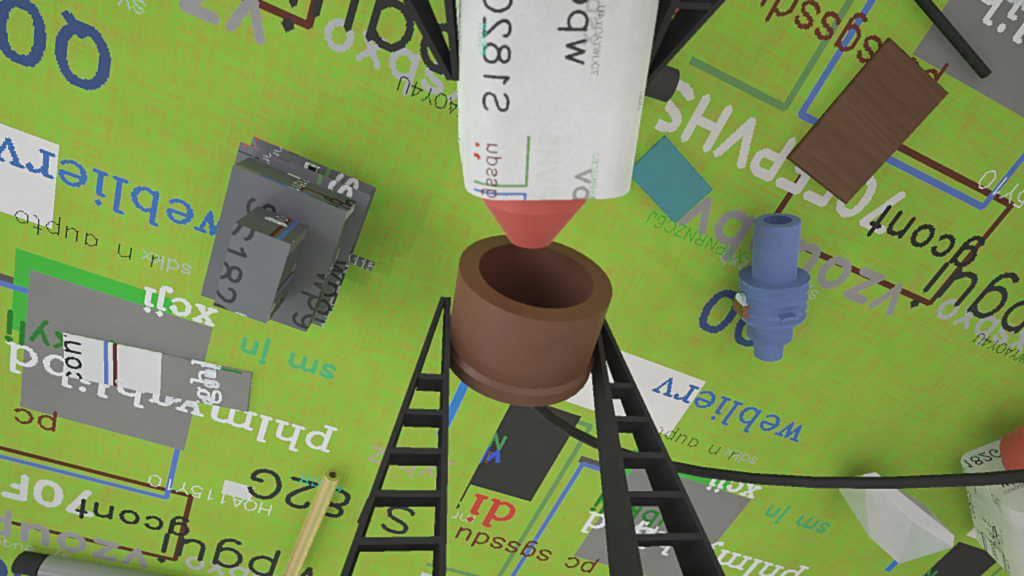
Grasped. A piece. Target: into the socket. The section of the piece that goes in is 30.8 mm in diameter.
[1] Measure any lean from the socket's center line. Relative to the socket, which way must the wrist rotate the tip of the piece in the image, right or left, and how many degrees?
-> Left, 9 degrees
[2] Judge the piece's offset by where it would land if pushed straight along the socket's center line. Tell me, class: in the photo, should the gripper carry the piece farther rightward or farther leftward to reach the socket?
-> It should carry it farther rightward.
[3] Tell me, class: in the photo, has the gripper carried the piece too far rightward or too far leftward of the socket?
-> It has carried it too far leftward.
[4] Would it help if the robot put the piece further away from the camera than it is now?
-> No
